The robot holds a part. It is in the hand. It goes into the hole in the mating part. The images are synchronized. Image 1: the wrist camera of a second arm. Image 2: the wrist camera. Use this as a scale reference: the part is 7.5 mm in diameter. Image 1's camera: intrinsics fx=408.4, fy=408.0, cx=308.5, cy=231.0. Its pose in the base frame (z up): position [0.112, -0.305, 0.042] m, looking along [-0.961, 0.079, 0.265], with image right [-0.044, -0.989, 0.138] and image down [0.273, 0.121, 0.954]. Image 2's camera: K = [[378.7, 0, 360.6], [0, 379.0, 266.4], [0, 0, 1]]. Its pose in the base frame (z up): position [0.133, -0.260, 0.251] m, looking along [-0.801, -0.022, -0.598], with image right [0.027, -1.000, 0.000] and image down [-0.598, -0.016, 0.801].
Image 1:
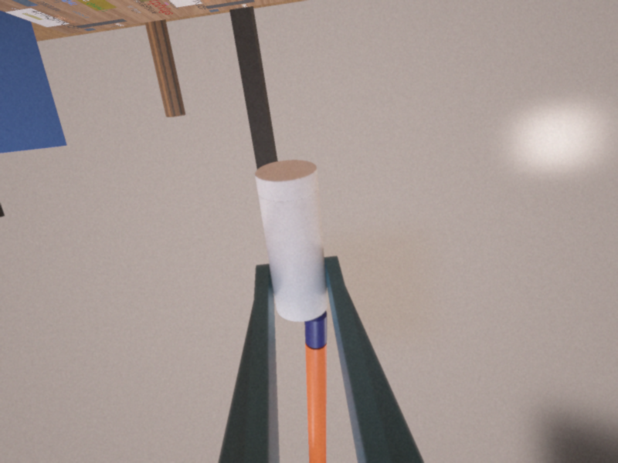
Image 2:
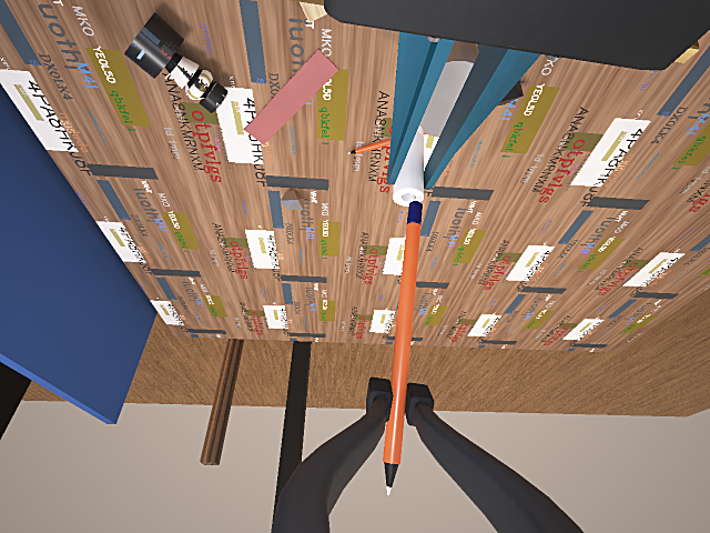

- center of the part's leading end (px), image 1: (315, 311)
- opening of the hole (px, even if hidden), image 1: (302, 304)
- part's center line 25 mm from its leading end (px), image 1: (316, 364)
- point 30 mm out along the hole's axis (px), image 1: (310, 371)
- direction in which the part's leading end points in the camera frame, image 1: [-0.02, -0.86, -0.52]
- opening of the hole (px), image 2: (408, 197)
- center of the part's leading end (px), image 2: (415, 203)
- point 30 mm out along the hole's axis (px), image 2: (407, 246)
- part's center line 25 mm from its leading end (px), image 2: (411, 245)
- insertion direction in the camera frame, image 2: [0.06, -0.91, 0.41]
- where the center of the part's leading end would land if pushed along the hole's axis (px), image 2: (415, 198)
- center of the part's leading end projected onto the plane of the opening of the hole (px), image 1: (314, 303)
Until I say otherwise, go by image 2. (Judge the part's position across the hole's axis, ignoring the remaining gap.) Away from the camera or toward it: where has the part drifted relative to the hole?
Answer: Away from it
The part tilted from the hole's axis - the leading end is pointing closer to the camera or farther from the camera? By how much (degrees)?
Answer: 2° closer
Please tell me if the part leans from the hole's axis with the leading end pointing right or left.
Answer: right
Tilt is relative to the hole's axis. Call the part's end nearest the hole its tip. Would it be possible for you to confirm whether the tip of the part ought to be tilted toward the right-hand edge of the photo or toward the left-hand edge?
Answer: It ought to be tilted toward the left-hand edge.
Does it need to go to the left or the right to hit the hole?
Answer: left
